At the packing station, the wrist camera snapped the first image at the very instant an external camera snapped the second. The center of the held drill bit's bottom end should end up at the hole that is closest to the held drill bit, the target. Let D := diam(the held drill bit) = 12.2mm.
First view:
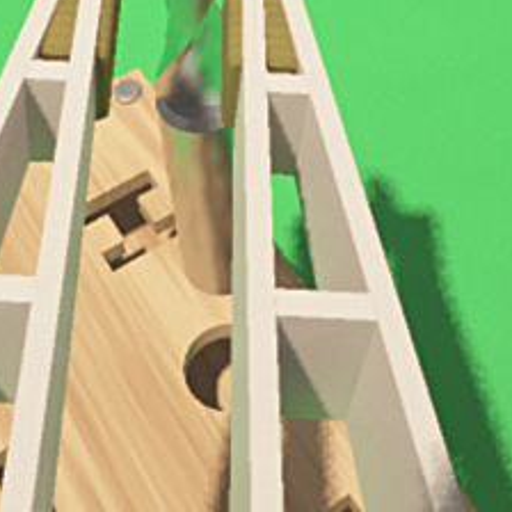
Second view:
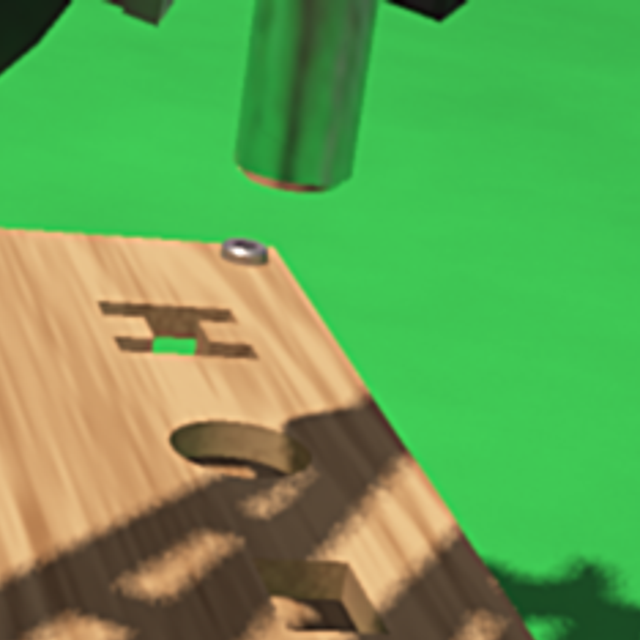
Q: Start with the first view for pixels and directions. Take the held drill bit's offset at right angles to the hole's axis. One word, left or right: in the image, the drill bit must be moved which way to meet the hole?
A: left
